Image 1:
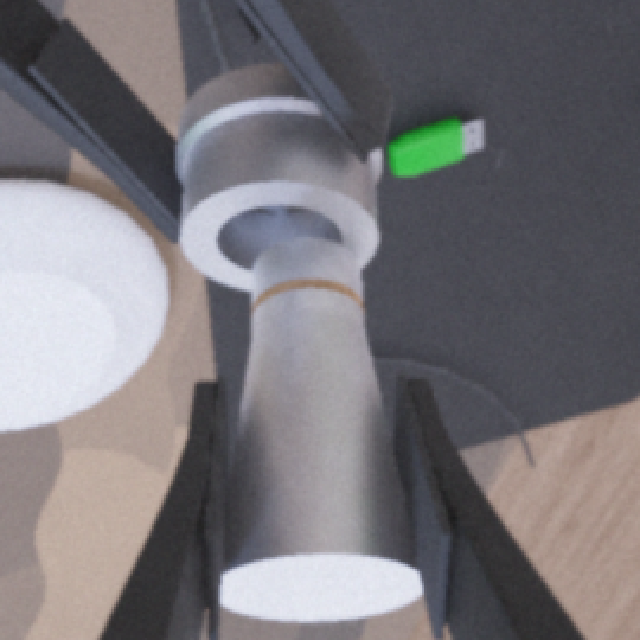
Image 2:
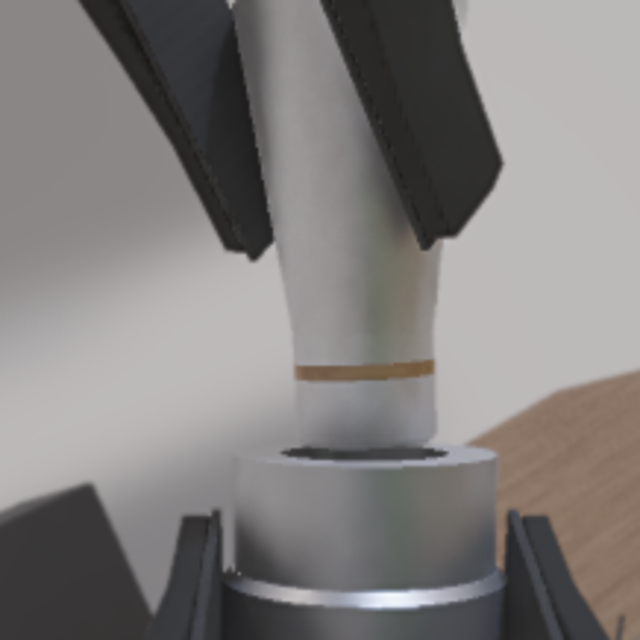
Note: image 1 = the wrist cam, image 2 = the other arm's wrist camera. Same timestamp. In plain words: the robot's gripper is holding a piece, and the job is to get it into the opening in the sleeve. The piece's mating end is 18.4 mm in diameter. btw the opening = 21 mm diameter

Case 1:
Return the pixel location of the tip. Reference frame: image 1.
(306, 268)

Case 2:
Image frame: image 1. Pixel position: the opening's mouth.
(279, 242)

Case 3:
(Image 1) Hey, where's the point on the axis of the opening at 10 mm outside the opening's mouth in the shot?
(279, 293)

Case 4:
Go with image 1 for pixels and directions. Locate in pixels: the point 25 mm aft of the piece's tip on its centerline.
(311, 397)

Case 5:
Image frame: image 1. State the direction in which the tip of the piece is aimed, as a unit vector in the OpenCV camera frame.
[-0.02, -0.84, 0.54]

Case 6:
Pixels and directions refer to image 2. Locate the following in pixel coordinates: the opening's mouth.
(364, 452)

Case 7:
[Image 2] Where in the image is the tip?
(367, 440)

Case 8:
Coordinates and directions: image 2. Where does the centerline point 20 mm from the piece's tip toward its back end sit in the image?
(361, 286)

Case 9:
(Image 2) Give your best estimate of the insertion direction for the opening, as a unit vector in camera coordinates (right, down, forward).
[0.00, 1.00, 0.07]

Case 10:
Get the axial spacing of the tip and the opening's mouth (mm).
1

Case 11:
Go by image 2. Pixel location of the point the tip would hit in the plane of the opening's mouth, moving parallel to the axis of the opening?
(367, 446)

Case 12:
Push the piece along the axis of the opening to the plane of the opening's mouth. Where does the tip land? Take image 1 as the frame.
(306, 264)

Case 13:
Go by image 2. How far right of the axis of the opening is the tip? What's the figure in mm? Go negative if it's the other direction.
0

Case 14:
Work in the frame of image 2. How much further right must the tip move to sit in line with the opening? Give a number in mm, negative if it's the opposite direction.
0

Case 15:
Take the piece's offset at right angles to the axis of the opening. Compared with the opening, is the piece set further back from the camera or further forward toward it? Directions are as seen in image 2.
Further back

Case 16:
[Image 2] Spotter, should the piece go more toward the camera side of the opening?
Yes

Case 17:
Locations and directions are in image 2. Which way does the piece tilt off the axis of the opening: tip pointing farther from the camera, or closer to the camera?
farther

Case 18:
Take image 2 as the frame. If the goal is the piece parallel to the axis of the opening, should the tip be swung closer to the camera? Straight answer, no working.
yes

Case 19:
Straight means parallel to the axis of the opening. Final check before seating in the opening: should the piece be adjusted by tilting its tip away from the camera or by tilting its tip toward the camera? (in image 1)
It should be adjusted by tilting its tip 3° toward the camera.

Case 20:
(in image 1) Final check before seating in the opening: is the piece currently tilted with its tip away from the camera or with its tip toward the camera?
It is tilted with its tip 3° away from the camera.
